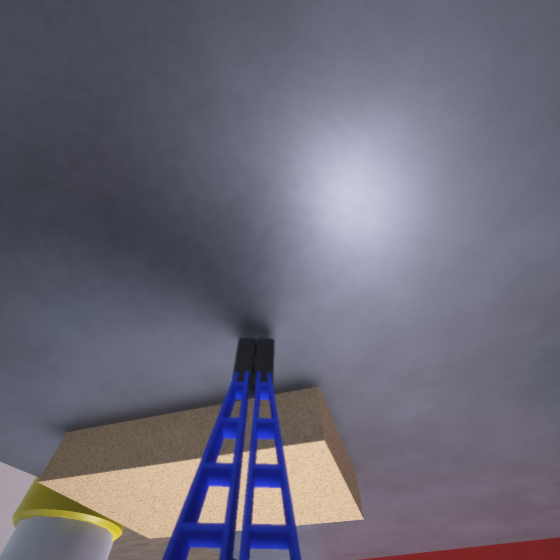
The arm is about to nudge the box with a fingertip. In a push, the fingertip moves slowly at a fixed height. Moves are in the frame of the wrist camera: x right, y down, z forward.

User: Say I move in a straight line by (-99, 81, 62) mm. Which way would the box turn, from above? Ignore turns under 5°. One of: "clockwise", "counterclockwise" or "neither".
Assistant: counterclockwise
